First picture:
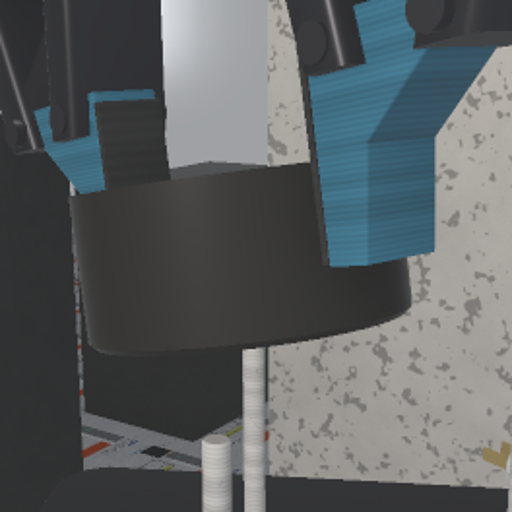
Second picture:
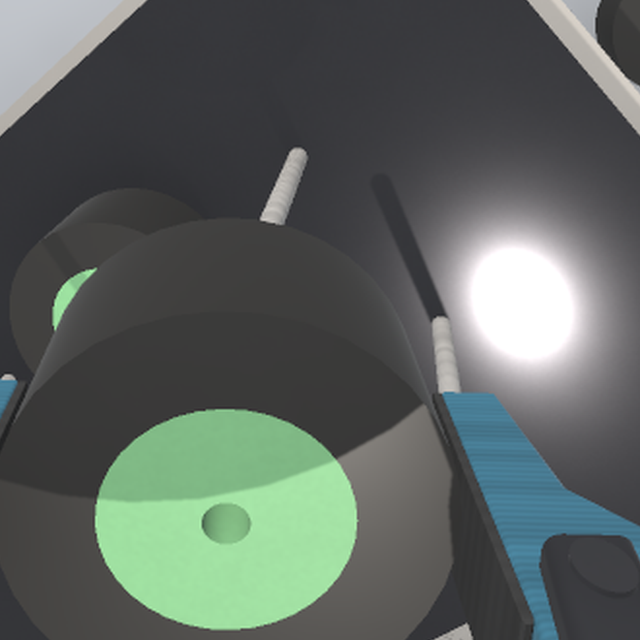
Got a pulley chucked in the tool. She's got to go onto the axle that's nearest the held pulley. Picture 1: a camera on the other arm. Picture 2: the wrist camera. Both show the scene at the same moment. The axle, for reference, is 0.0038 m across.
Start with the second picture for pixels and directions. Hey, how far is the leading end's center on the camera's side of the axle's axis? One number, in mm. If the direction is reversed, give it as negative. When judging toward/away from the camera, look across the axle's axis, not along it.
-5.9

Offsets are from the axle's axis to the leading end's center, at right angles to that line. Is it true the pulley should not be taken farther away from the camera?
Yes
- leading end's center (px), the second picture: [230, 384]

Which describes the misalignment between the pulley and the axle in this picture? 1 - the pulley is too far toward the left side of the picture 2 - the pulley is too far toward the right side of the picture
2
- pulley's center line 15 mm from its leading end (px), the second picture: [227, 483]
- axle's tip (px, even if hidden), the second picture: [249, 277]
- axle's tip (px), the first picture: [216, 439]
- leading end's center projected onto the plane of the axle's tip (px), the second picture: [252, 321]
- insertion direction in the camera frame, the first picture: [0.02, 0.97, 0.22]
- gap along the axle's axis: 13.9 mm
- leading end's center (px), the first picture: [249, 326]
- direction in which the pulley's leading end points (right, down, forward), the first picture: [0.13, 0.99, 0.06]

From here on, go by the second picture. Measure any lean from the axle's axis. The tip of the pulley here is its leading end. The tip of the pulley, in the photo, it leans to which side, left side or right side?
left

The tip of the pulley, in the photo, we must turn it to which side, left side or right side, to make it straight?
right
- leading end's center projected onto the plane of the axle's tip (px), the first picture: [250, 425]
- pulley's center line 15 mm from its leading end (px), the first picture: [234, 212]

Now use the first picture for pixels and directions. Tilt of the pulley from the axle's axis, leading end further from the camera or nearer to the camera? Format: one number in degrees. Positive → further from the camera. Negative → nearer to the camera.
-9
